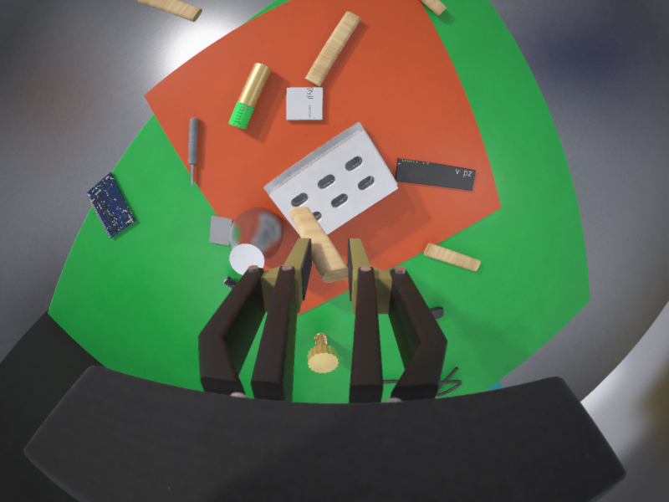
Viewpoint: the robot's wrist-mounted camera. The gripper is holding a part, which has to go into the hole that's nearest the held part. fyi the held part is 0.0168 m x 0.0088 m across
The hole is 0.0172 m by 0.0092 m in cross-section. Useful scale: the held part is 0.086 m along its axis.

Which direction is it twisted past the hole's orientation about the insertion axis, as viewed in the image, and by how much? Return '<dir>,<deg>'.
clockwise,34.0
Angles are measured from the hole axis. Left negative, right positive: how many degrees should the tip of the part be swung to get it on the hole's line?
14.1°
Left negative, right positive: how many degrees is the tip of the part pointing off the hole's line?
-14.1°
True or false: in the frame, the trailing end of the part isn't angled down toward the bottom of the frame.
False
